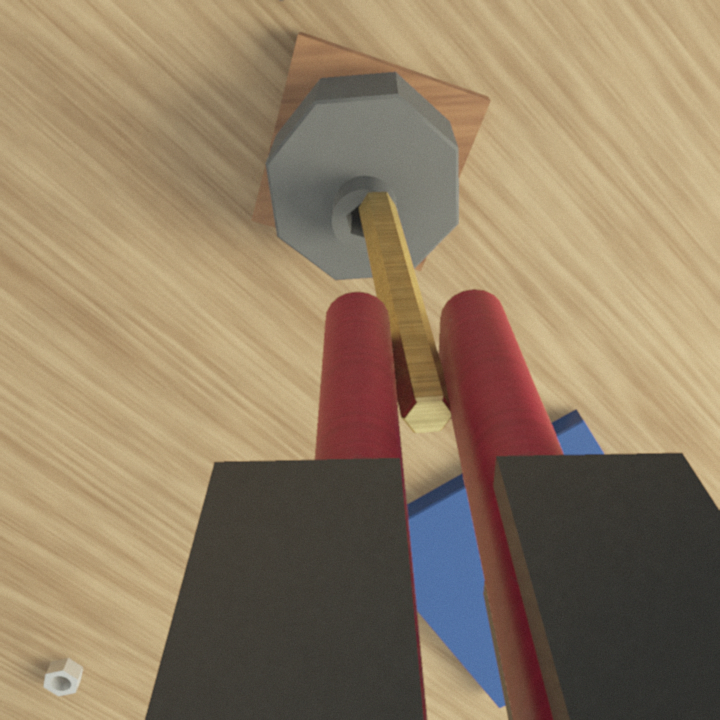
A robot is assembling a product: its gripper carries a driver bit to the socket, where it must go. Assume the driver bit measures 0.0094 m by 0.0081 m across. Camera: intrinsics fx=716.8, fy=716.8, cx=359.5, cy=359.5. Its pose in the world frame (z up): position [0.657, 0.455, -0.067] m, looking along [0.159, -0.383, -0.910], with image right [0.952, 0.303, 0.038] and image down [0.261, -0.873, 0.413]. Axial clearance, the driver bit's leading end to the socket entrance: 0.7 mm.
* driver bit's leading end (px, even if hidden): [376, 205]
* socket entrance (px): [364, 221]
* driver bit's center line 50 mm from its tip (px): [404, 319]
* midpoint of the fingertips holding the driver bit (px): [413, 333]
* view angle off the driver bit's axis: 27 deg
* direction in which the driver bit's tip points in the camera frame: [-0.09, -0.62, 0.78]
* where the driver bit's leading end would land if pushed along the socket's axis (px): [376, 204]
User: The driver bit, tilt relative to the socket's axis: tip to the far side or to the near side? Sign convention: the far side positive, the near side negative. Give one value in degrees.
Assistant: -5
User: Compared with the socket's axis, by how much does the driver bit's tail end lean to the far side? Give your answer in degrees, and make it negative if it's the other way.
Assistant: 5
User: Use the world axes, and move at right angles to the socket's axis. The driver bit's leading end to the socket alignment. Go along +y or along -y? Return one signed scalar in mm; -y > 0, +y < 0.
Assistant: 5
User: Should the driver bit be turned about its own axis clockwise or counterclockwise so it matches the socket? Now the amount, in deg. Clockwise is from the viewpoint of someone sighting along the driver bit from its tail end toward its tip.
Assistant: clockwise, 19 deg
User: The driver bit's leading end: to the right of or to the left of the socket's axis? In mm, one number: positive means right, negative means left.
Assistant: 3
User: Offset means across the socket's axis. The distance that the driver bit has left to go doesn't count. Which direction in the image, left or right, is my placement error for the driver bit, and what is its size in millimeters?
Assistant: Right, 3 mm
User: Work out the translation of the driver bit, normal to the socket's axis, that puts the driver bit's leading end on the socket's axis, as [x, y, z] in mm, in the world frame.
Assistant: [-1.5, -5.2, -0.9]
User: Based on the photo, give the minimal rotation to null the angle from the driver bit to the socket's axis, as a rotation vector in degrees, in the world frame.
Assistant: [-3, -7, -1]
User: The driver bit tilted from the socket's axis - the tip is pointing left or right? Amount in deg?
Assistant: left, 6 deg
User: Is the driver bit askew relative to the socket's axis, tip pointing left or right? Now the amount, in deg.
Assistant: left, 6 deg
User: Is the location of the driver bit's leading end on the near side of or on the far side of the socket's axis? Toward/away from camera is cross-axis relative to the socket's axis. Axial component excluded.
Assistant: near side
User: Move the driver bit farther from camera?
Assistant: Yes
